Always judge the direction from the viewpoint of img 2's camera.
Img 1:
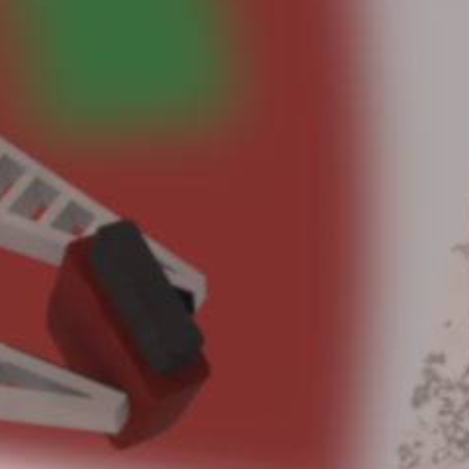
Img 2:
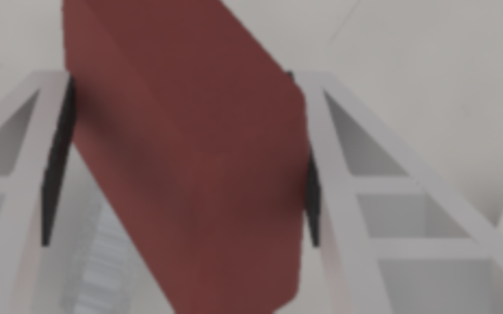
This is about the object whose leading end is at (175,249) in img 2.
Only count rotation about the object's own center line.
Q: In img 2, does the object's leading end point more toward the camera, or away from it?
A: away

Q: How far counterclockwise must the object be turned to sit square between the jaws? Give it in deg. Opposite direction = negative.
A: -31.2

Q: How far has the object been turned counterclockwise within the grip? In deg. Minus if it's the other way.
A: +31.2

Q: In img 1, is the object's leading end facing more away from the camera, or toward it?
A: toward
